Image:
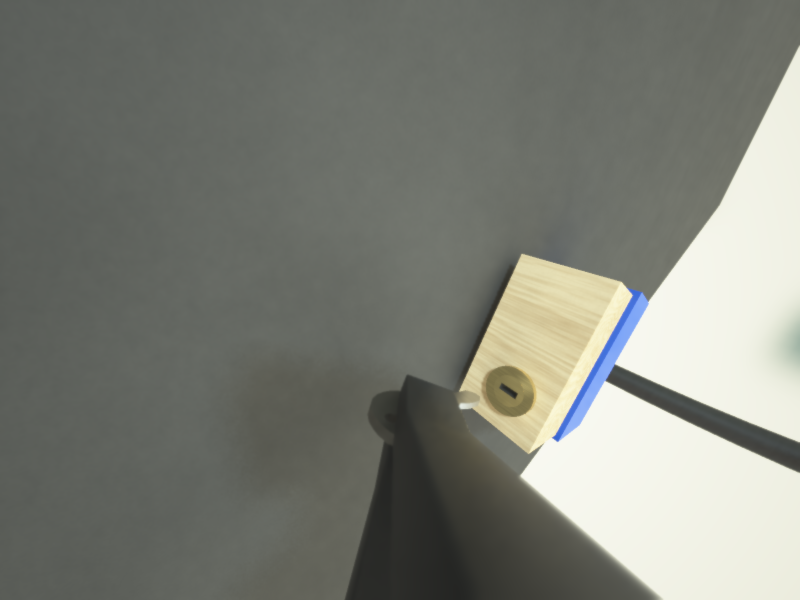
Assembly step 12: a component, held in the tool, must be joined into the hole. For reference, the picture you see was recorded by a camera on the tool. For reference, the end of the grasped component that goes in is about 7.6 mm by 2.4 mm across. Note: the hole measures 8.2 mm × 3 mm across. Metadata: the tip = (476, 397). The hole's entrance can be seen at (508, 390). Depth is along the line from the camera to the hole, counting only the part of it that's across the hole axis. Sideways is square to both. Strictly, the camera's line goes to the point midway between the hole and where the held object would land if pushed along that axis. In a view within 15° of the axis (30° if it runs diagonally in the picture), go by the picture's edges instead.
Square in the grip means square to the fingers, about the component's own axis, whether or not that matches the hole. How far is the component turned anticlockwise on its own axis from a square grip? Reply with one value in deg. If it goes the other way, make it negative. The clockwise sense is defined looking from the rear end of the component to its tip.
0

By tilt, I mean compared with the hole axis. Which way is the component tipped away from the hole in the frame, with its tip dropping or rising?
rising

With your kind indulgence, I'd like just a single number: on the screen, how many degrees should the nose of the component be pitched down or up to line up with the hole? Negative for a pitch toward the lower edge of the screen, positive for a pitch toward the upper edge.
-2°

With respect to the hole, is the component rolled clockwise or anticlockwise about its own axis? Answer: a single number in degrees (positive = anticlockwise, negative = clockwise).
2

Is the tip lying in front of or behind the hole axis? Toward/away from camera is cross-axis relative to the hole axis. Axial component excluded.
behind

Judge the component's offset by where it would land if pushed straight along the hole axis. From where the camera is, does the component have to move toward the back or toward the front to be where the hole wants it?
front

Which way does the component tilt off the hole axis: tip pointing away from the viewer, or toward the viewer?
toward

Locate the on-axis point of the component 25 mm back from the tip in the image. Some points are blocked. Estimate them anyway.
(436, 409)

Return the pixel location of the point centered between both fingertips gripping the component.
(419, 409)

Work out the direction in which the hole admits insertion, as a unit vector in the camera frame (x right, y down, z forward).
[0.71, 0.12, 0.70]

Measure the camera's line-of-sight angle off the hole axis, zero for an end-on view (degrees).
25 degrees

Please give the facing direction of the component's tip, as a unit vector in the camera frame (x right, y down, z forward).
[0.72, 0.08, 0.68]

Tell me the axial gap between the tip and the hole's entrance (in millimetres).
22 mm

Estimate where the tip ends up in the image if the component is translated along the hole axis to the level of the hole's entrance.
(500, 391)

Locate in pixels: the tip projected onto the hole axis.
(484, 396)

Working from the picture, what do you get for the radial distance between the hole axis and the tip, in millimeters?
4 mm
